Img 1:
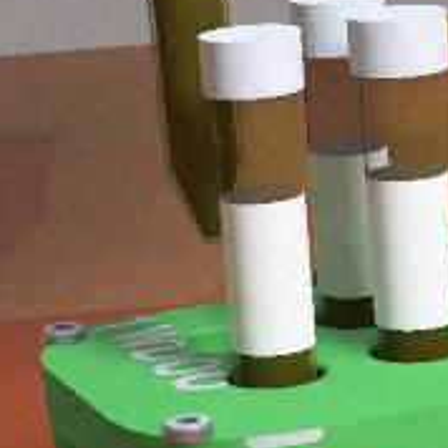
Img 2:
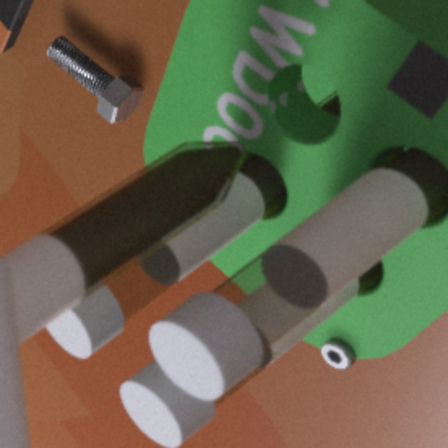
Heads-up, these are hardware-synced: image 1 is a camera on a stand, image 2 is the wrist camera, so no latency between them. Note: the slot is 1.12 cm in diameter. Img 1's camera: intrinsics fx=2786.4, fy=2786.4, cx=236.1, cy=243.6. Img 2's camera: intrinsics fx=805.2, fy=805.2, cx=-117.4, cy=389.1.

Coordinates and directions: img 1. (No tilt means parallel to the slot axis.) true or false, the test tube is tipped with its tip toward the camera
true
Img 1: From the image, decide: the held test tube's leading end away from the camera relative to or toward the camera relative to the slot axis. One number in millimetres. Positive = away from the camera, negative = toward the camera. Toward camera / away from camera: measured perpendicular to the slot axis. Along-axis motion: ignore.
0
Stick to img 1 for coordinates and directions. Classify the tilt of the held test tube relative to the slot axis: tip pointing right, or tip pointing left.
Right
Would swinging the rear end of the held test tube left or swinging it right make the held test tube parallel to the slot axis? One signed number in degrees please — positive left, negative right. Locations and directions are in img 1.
-2
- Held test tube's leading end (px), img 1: (214, 243)
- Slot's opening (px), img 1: (222, 339)
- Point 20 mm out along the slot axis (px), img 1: (209, 175)
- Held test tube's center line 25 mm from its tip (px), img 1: (190, 31)
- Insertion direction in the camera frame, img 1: [0.08, 0.97, 0.23]
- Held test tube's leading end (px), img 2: (238, 149)
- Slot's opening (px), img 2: (301, 105)
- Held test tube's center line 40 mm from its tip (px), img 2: (19, 293)
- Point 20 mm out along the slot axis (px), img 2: (192, 183)
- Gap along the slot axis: 12 mm
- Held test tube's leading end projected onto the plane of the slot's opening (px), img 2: (301, 104)
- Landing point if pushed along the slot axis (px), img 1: (222, 339)
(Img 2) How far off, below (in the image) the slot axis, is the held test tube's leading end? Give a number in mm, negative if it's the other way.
0
